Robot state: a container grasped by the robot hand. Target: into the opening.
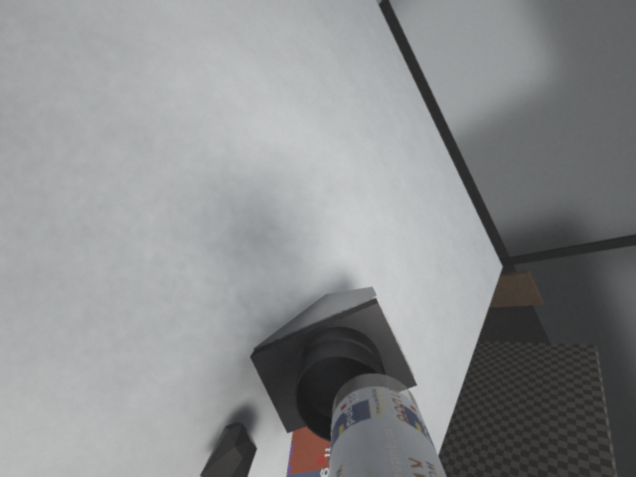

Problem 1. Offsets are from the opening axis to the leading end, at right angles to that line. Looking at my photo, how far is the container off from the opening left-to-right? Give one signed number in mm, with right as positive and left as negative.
+21 mm
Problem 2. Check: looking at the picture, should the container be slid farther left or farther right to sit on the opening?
Farther left
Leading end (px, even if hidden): [374, 411]
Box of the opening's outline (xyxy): [296, 356, 386, 442]
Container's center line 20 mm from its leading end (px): [379, 439]
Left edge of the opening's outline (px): [296, 400]
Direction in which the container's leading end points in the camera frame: [0.10, -0.07, 0.99]
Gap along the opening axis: 10 mm
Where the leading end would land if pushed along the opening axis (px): [372, 400]
